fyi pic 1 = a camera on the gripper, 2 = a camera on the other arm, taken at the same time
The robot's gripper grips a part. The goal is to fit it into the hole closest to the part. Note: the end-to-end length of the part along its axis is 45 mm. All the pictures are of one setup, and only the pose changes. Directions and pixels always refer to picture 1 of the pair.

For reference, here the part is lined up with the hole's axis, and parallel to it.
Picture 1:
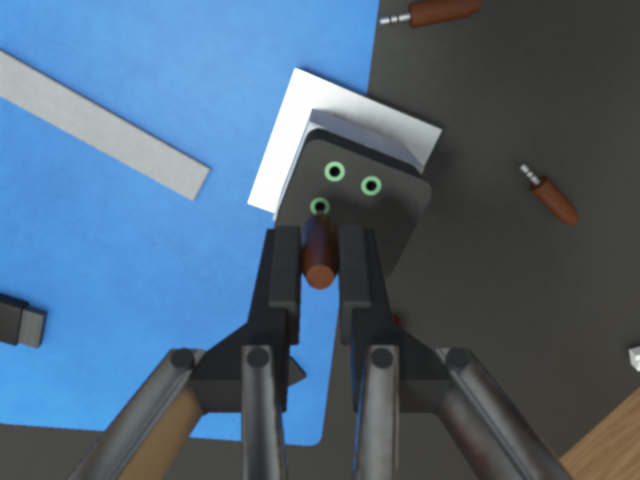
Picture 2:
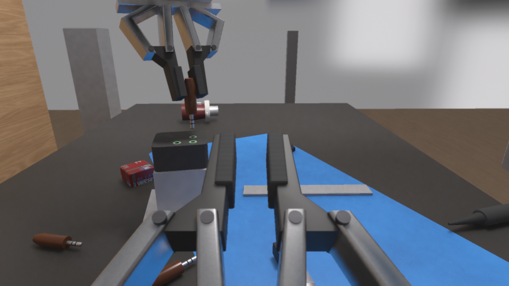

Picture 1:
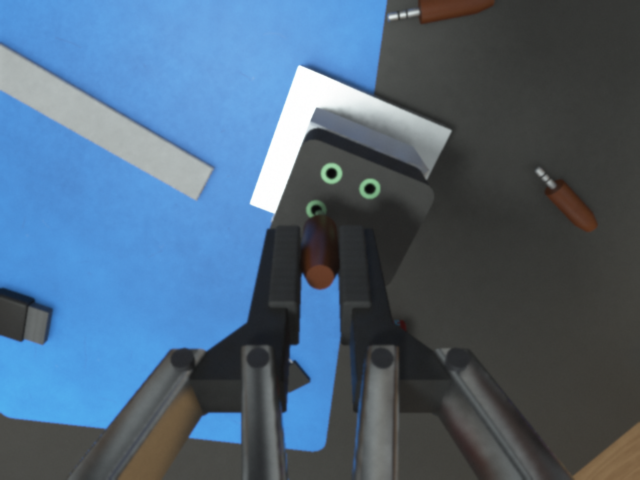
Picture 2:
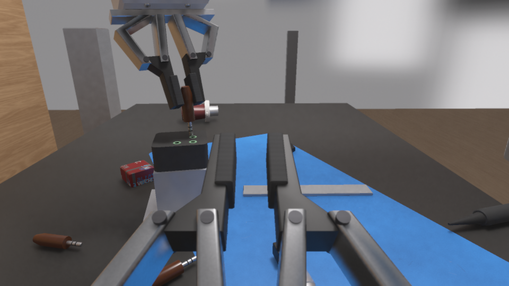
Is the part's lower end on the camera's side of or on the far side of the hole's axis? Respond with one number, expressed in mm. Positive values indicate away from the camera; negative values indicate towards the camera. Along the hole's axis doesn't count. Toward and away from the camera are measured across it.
1.0
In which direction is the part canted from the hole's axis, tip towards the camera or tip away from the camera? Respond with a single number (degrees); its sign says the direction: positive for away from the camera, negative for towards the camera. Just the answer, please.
0.5
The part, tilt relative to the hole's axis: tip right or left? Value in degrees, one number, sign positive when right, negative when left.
-2.7
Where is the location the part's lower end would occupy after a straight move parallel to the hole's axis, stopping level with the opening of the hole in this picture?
(320, 213)
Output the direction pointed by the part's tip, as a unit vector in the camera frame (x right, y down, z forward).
[0.00, -0.39, 0.92]

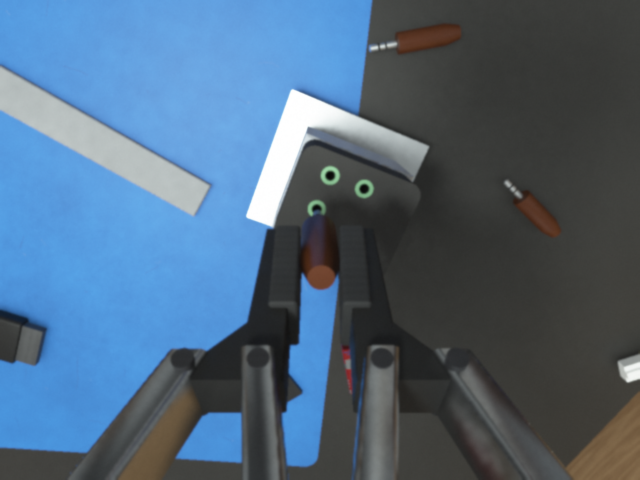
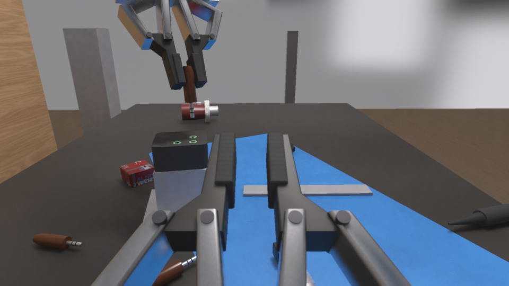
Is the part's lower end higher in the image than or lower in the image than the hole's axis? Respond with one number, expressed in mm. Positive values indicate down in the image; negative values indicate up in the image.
-2.9
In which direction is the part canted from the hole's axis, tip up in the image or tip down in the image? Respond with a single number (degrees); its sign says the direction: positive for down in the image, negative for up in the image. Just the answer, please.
-5.2
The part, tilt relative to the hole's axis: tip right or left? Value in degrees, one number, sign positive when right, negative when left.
-0.3
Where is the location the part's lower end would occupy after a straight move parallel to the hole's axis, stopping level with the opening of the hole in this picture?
(317, 201)
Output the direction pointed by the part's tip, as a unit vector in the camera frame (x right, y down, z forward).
[-0.02, -0.40, 0.92]

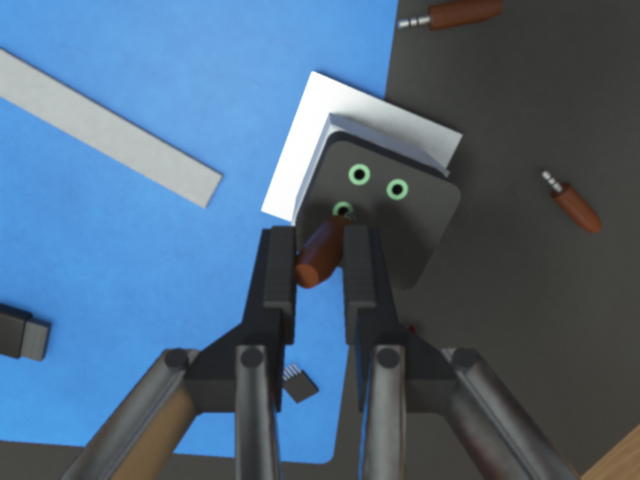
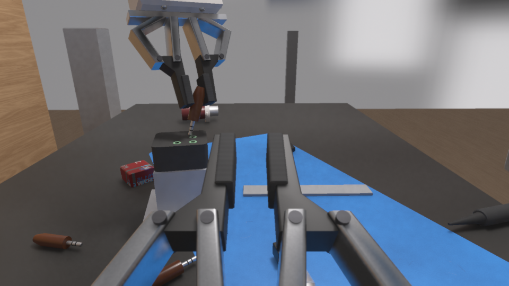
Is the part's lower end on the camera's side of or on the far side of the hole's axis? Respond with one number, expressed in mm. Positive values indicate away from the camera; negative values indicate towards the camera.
1.1
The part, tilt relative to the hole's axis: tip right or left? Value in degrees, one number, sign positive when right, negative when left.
18.2
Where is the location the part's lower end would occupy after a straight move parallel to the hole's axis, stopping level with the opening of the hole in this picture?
(350, 213)
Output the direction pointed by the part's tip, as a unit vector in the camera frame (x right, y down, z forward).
[0.31, -0.38, 0.87]

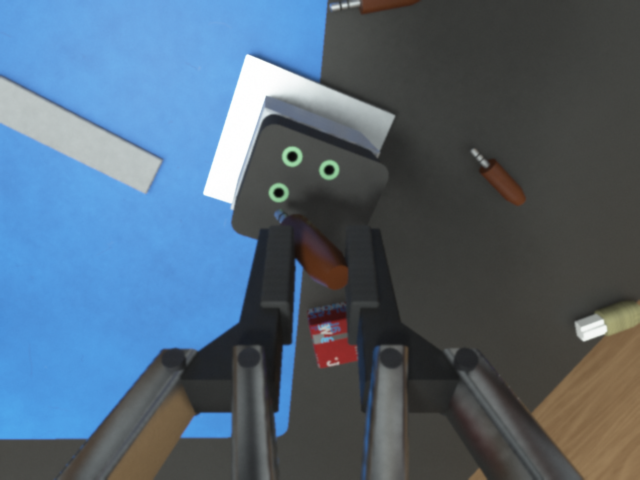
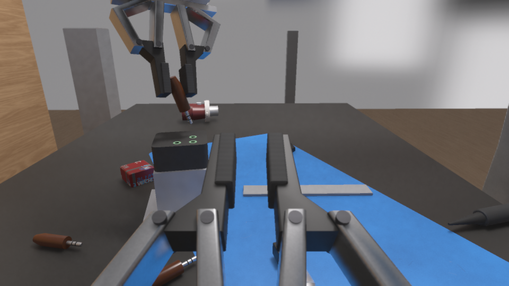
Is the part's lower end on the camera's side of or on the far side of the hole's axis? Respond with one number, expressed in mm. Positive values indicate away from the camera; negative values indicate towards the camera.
3.3
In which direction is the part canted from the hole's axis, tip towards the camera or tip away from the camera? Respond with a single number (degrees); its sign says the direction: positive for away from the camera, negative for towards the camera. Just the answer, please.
-2.7
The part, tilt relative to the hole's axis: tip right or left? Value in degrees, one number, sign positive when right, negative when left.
-17.6
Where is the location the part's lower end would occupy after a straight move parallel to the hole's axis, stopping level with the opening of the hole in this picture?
(278, 201)
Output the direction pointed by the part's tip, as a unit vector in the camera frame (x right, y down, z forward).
[-0.40, -0.40, 0.82]

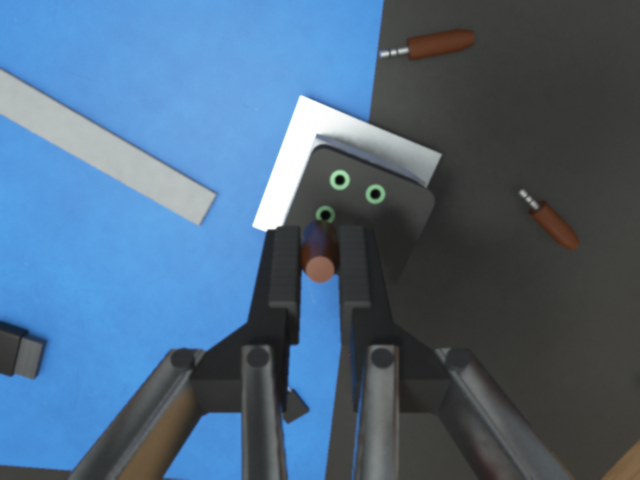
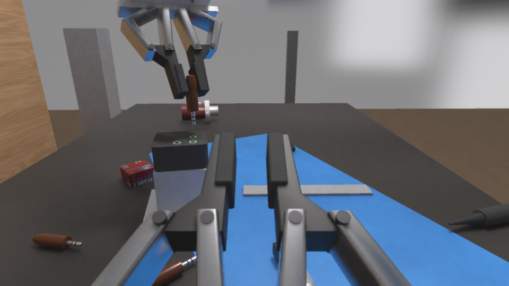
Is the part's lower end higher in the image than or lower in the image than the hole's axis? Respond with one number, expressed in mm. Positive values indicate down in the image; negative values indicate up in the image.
0.9
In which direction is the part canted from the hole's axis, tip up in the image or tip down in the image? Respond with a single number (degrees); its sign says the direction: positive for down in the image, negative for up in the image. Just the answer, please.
0.0
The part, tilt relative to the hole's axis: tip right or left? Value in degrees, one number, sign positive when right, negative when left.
-0.1
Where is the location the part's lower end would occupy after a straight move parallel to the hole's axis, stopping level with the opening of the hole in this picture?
(319, 217)
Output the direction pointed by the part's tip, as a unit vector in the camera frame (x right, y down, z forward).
[0.00, -0.28, 0.96]
